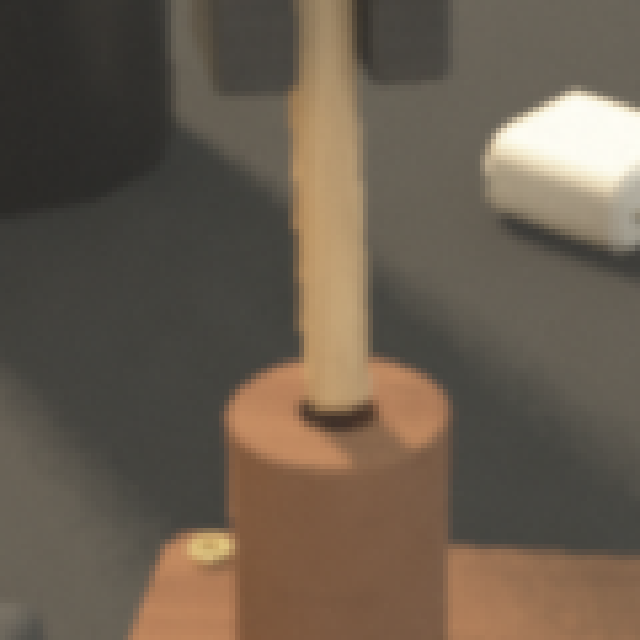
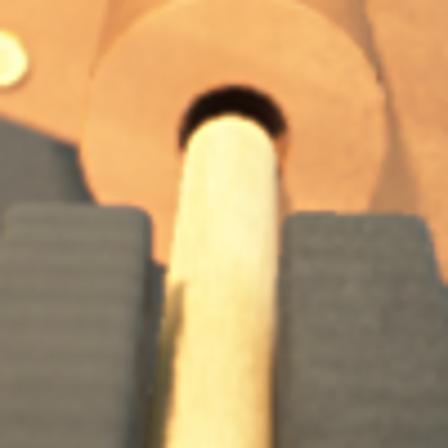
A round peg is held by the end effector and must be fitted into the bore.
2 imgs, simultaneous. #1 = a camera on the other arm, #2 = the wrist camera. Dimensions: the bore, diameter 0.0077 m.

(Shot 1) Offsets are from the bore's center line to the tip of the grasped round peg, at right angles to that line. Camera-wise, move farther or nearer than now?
Farther
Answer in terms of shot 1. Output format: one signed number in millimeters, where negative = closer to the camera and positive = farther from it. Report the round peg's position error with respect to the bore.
-0.8
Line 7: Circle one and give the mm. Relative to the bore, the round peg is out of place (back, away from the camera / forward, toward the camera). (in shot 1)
Forward, toward the camera, 0.8 mm
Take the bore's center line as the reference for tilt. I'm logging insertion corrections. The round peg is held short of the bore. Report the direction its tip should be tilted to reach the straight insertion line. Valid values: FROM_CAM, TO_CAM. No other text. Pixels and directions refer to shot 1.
FROM_CAM
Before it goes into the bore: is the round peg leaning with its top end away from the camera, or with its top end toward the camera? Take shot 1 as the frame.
away
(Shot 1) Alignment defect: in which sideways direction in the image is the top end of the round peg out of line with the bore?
Left
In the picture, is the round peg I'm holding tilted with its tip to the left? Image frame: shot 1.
No
